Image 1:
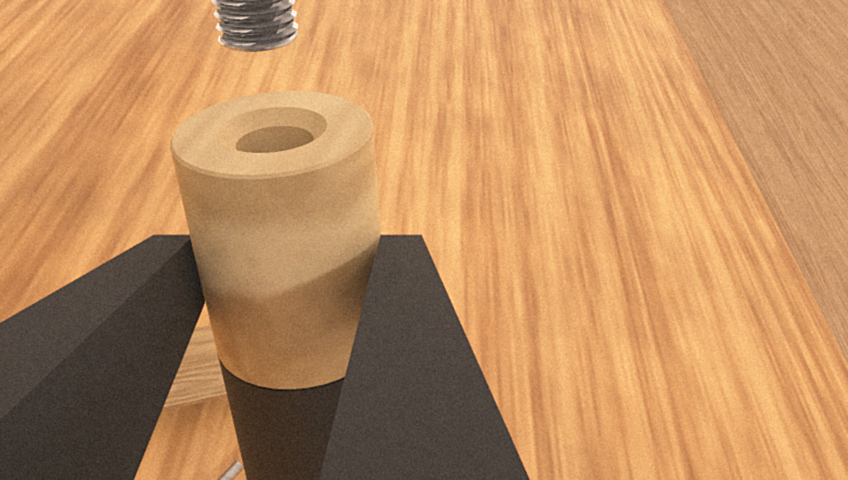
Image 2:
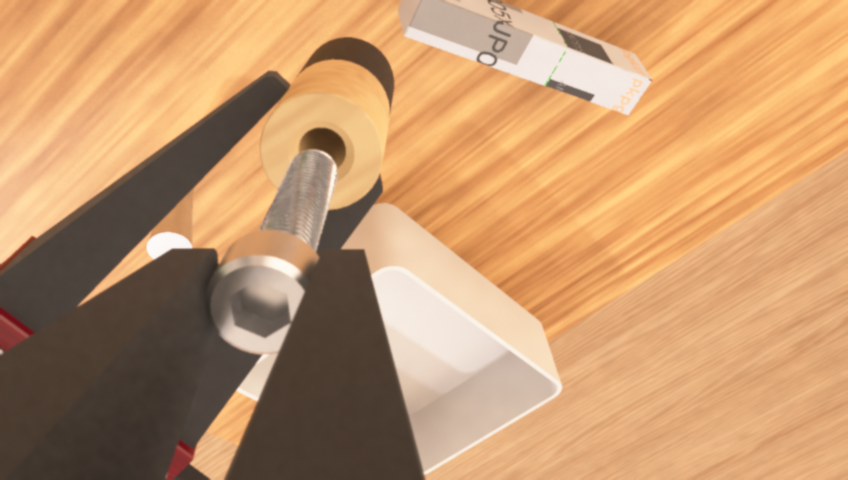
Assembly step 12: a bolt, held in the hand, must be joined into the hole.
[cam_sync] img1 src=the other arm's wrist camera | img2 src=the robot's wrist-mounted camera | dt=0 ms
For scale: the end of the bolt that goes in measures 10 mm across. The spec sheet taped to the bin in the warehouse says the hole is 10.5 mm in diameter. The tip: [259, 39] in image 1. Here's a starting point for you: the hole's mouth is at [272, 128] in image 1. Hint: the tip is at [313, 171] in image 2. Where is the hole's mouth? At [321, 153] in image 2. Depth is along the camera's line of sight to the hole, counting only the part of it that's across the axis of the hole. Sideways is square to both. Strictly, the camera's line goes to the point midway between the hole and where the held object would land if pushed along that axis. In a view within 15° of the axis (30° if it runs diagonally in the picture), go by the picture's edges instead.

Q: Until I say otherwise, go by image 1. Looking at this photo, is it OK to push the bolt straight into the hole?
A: Yes. It's lined up and straight, so slide it straight in.
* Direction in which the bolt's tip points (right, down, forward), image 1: [0.02, 0.84, 0.54]
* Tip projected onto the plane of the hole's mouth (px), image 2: [321, 153]
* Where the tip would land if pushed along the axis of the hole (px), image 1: [272, 128]
